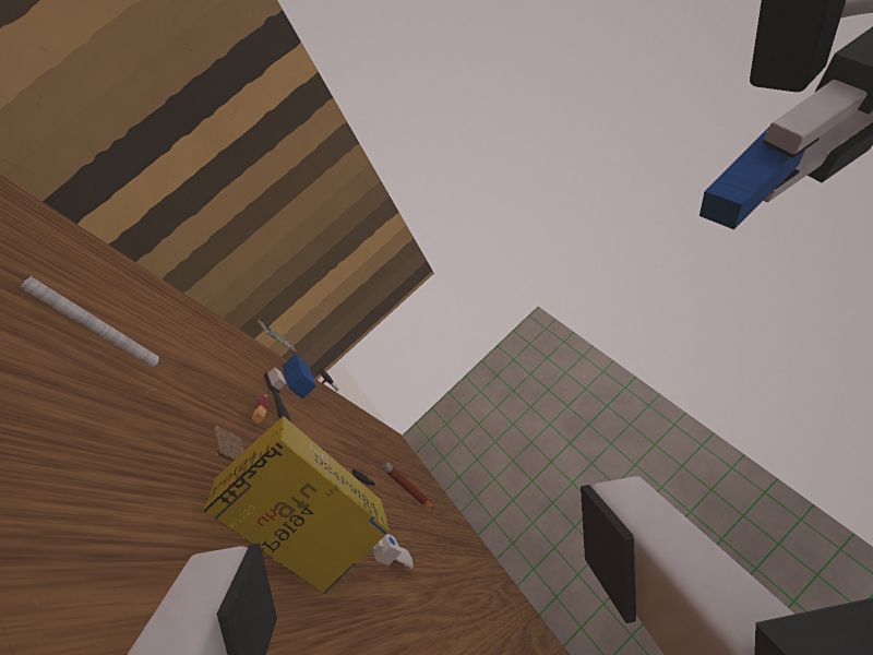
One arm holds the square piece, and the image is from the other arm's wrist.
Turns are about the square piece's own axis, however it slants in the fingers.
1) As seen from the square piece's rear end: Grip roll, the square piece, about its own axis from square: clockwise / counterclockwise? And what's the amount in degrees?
5 deg clockwise
